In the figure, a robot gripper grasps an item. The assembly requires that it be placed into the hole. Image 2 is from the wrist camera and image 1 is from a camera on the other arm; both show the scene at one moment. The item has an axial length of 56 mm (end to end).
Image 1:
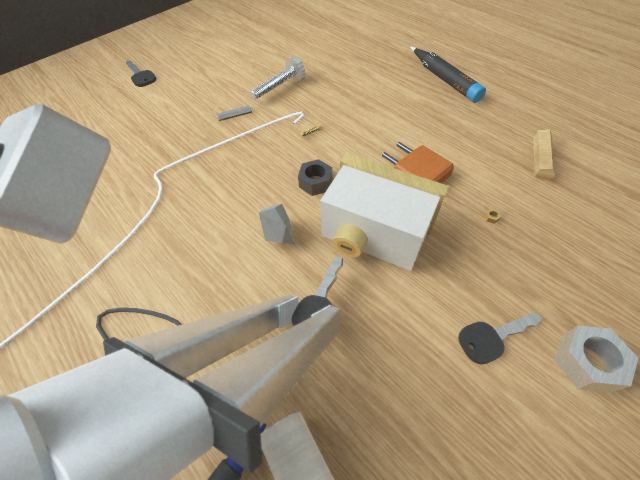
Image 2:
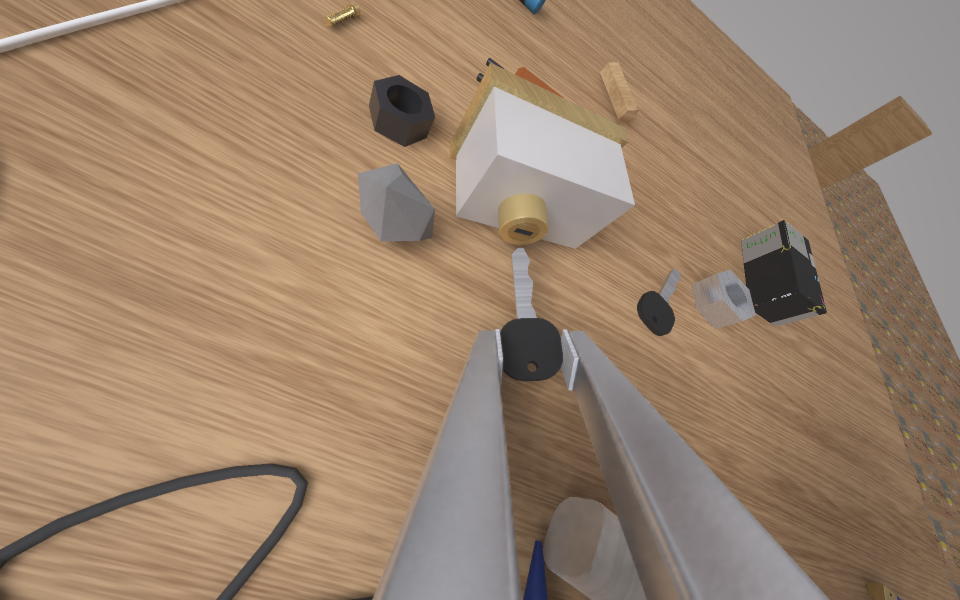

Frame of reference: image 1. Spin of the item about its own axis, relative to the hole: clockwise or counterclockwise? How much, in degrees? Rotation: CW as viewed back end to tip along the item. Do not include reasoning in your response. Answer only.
Counterclockwise, 24 degrees

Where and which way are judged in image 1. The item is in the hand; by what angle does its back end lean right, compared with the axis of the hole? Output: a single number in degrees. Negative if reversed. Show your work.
Tip at (341, 258)
30 mm back along its center line: (322, 294)
If it were straight, that would be at (321, 294)
The difference has a component of 0.9 px right
At about 1.58 px/mm, that's 0.9 / 1.58 = 0.6 mm
Its back end leans asin(0.6 / 30) = 1° that way, so its tip points left
Answer: 1

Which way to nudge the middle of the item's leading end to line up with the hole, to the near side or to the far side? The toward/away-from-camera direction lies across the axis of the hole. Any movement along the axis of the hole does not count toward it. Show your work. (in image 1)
Image 1: tip at (341, 258), hole at (346, 247)
Image 2: tip at (520, 249), hole at (523, 232)
Let g be the gap along the axis, d the offset away from image 1's camera, and s the offset to the right in image 1
s ≈ 0.3 mm
In image 1 it looks 7.8 mm out along the axis: 0.86 g + 0.51 d = 7.8
In image 2 it looks -2.2 mm across the axis (right is positive): -0.75 d + 0.66 s = -2.2
Solving: g = 7.2 mm, d = 3.2 mm
Answer: Near side
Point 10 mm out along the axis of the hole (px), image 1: (340, 259)
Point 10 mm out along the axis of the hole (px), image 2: (525, 251)
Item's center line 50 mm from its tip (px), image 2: (531, 363)
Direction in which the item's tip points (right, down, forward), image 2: [-0.04, -0.92, 0.39]
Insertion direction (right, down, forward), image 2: [-0.02, -0.92, 0.39]
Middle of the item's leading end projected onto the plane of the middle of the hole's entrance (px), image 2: (519, 235)
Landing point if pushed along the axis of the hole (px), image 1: (345, 249)
